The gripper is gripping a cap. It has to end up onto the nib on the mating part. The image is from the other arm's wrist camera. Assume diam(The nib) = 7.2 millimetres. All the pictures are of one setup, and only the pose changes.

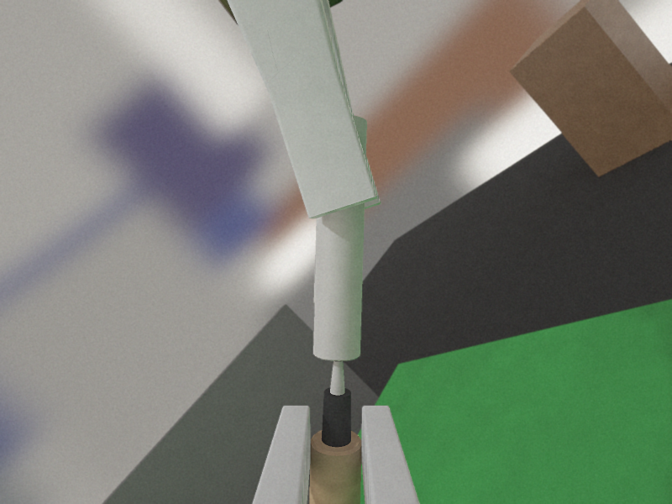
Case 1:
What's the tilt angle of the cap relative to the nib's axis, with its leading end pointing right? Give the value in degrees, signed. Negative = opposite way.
0
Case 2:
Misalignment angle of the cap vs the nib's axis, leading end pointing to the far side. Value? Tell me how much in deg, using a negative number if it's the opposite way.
-3
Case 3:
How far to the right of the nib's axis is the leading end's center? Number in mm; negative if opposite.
-0.4
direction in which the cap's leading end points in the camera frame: [-0.03, 1.00, 0.01]

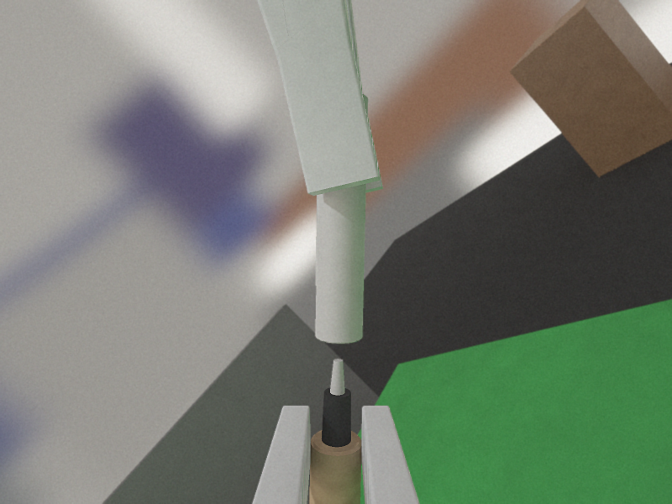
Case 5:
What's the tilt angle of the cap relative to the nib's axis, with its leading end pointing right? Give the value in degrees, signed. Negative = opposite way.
0
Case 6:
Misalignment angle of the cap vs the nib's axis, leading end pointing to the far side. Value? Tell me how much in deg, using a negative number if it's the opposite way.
0
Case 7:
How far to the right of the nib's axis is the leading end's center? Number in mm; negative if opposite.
0.0
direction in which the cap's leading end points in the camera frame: [-0.02, 1.00, 0.06]

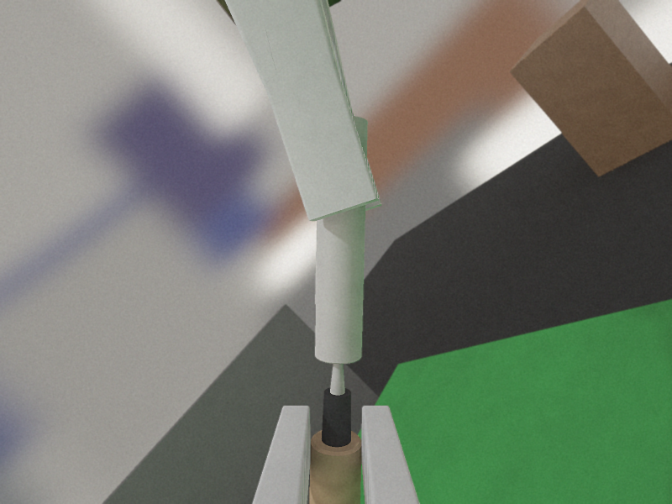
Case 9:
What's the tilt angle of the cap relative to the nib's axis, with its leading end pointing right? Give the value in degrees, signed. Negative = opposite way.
0
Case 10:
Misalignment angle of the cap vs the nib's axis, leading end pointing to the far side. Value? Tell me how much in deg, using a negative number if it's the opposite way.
0
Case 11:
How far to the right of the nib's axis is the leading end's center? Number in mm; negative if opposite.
0.0
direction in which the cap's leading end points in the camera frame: [-0.02, 1.00, 0.06]

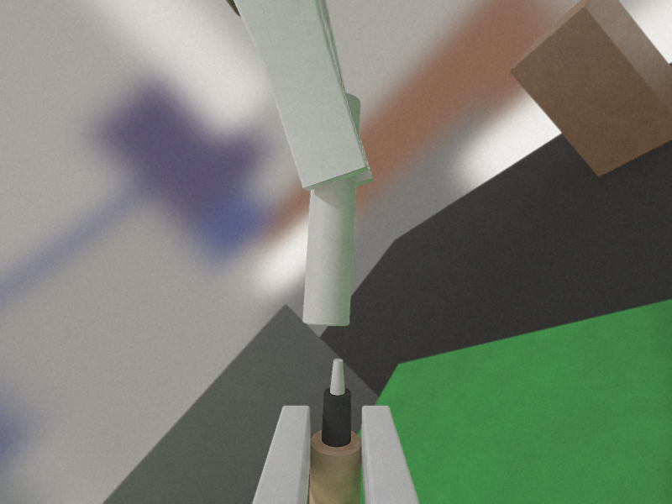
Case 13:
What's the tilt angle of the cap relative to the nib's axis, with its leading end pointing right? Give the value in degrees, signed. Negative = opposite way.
-2
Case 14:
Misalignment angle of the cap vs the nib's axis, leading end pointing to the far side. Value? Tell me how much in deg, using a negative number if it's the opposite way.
-9
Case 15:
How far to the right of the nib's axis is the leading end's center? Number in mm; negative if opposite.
-3.1
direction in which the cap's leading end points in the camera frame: [-0.06, 0.99, -0.10]

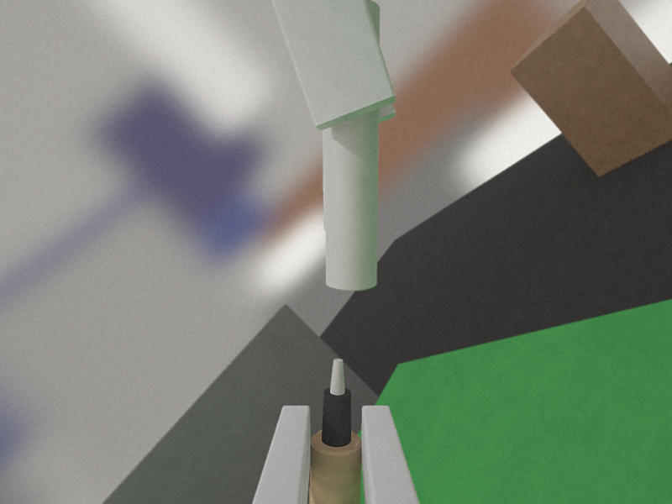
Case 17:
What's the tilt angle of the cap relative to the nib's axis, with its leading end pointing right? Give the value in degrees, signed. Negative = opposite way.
1
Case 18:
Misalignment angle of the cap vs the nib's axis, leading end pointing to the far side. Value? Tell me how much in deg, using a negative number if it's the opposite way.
7
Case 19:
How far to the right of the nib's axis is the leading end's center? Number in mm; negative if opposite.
2.6
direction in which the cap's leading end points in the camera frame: [0.01, 0.98, 0.18]

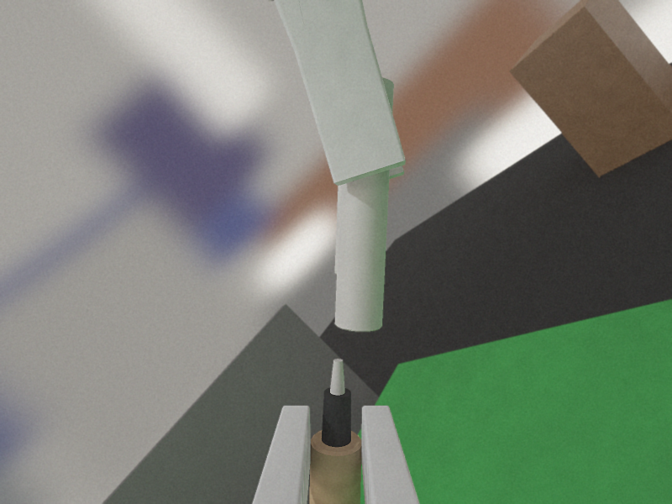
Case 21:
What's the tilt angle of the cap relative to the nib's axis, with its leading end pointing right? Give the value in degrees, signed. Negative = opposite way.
-1
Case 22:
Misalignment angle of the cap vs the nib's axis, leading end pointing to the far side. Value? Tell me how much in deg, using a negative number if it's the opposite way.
1
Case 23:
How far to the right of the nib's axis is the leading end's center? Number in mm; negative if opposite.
4.6
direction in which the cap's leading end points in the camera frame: [-0.04, 1.00, 0.08]

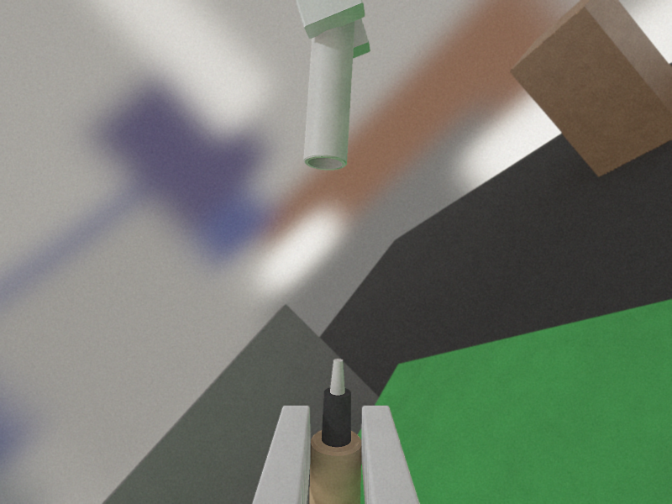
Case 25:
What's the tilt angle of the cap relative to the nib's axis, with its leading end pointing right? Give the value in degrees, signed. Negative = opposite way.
-2
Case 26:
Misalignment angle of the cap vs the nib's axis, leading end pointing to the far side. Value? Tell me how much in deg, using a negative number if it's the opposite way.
-9
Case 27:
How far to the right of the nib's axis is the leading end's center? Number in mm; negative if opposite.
-4.3
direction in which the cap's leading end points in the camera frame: [-0.06, 0.99, -0.11]

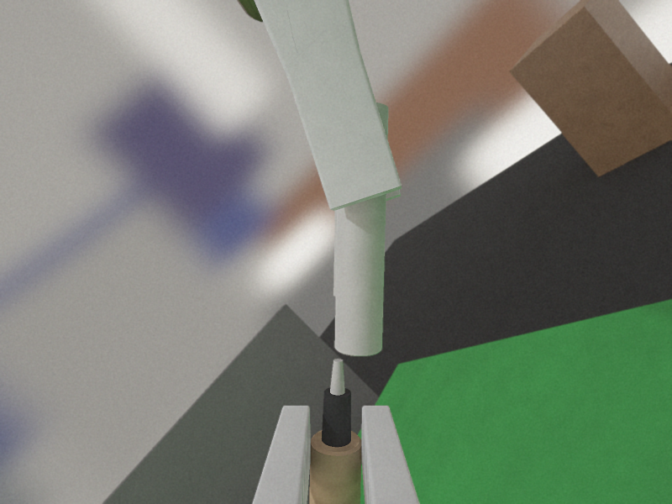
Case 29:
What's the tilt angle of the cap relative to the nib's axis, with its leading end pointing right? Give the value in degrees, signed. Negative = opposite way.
0
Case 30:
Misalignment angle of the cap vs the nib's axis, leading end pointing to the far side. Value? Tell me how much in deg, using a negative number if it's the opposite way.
2
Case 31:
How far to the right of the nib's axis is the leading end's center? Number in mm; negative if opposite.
4.7
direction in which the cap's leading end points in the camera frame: [-0.02, 1.00, 0.09]
